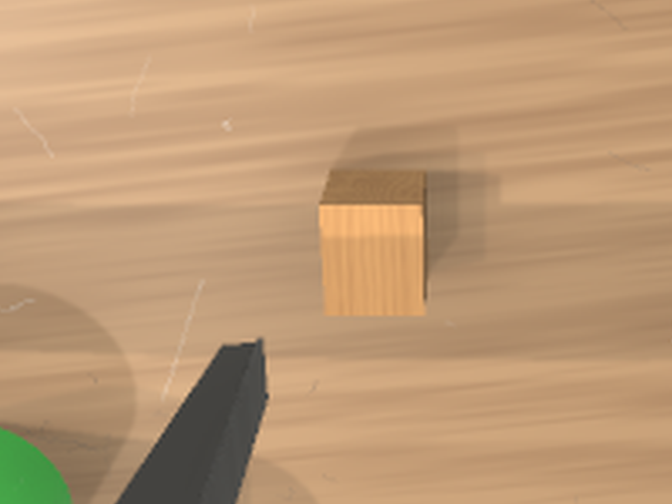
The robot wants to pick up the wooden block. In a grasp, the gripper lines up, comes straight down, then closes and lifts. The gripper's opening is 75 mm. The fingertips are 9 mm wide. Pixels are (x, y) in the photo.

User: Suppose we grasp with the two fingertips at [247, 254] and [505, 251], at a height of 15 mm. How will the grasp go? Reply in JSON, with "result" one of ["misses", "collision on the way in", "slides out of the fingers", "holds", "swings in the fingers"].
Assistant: {"result": "holds"}
